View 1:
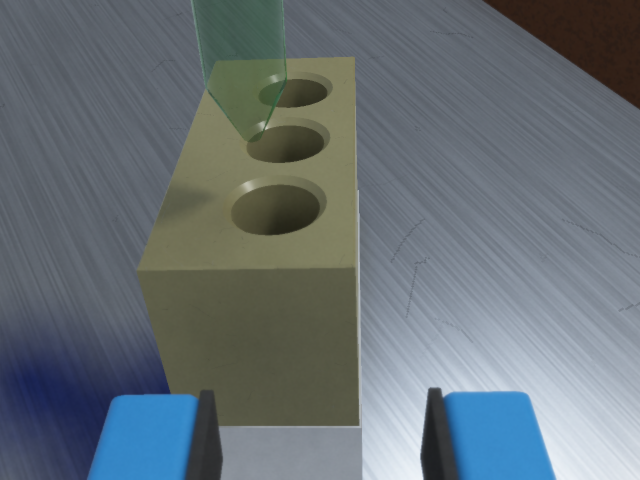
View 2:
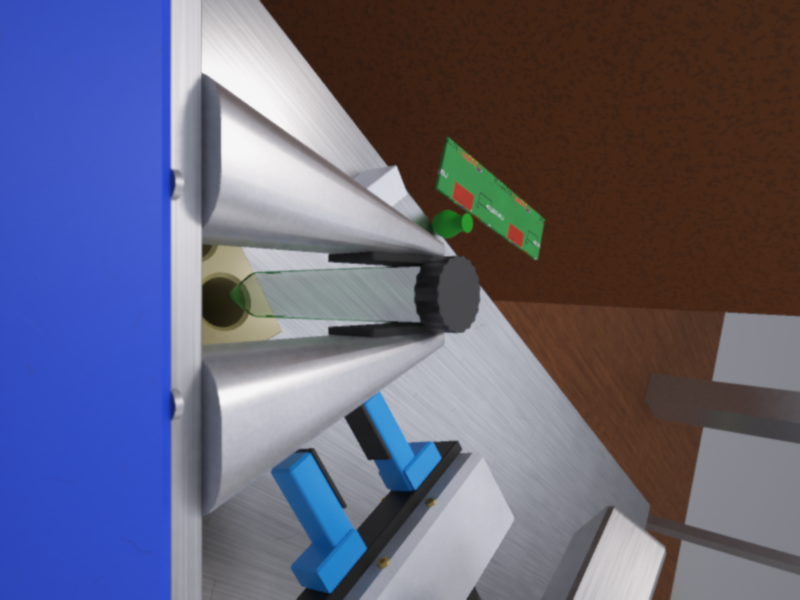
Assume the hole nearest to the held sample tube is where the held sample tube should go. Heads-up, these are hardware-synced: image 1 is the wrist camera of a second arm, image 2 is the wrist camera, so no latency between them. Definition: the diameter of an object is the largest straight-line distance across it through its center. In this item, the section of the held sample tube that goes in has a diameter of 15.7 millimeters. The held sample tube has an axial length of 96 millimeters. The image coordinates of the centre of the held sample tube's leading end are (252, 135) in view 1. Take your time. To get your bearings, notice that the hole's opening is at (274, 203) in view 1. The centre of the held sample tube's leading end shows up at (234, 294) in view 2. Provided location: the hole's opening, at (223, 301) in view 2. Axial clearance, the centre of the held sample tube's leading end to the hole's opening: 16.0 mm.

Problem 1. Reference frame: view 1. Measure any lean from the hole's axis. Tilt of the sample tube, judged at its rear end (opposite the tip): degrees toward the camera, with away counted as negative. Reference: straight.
12°
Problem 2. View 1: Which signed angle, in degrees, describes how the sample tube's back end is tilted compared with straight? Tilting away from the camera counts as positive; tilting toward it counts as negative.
-12°
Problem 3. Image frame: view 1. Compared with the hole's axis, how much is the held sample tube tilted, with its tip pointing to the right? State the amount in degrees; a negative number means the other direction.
-1
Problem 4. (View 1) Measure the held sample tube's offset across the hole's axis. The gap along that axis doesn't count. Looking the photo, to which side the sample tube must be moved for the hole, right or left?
Right
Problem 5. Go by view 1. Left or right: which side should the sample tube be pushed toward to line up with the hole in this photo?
right
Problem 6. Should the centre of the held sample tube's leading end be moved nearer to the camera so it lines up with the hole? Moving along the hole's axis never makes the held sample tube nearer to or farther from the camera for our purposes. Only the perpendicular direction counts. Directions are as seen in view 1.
yes
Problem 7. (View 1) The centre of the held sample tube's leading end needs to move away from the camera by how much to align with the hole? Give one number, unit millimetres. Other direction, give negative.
-2.0
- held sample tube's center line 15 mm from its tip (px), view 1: (245, 75)
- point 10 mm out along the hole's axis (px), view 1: (270, 164)
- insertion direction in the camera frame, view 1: [0.05, 0.79, 0.61]
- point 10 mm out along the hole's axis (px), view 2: (236, 297)
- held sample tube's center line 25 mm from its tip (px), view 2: (279, 294)
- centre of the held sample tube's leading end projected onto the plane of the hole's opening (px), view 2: (214, 301)
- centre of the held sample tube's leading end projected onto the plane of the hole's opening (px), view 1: (260, 199)
